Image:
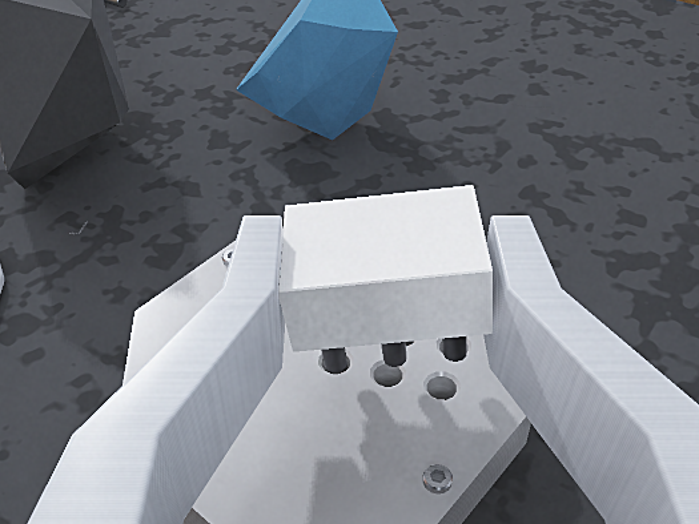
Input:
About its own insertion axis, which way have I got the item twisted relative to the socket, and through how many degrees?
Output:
Counterclockwise, through 19 degrees.

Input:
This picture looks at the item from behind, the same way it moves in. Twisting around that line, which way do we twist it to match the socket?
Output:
Clockwise.

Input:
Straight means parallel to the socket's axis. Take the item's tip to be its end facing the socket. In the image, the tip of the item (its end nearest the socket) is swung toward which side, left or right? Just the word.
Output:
right

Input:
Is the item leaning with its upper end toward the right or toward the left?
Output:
Its upper end is leaning toward the left.

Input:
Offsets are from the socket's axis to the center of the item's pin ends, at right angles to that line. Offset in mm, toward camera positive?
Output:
6.0 mm
